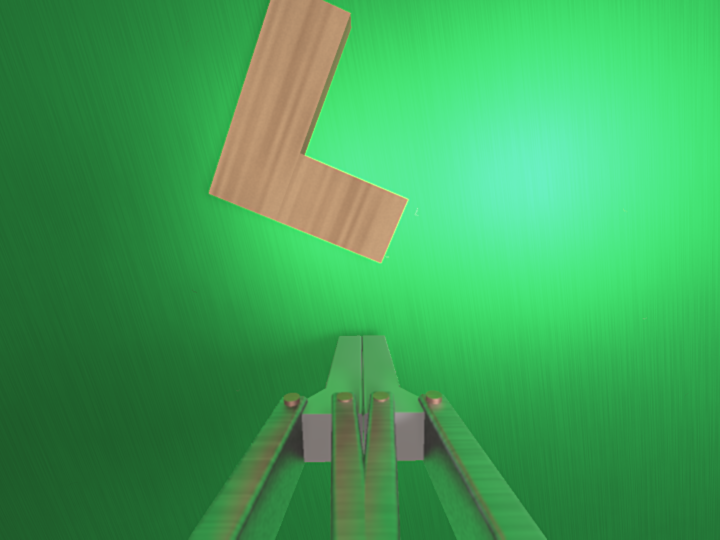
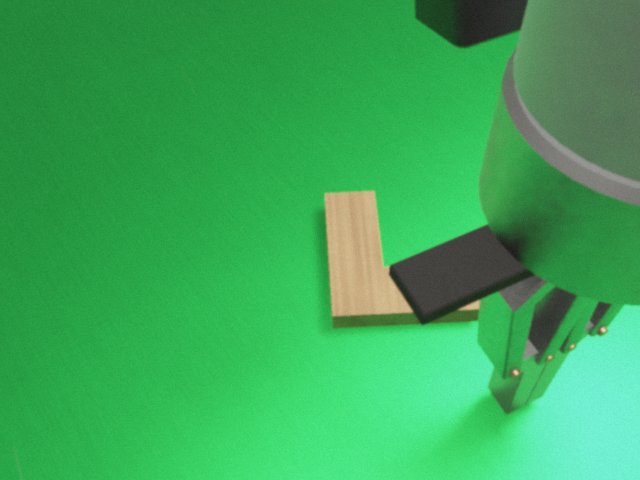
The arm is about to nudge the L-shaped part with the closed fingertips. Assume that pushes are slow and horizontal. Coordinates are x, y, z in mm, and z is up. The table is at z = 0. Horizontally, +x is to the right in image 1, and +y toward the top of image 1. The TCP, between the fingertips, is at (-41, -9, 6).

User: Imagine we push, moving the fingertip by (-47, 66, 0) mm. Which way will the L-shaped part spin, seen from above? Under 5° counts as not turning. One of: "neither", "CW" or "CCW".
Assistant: CW
